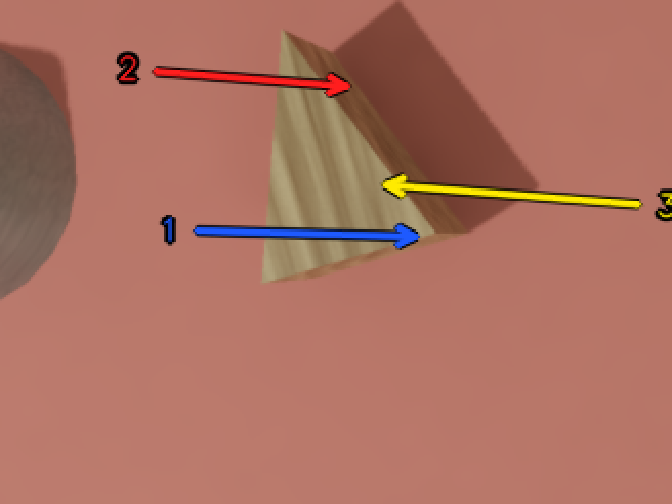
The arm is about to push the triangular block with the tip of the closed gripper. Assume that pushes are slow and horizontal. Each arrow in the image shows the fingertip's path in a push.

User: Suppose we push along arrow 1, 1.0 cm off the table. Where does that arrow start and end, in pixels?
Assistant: From (197, 230) to (415, 236)

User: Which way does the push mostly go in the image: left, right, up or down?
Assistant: right

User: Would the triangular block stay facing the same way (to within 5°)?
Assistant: No.
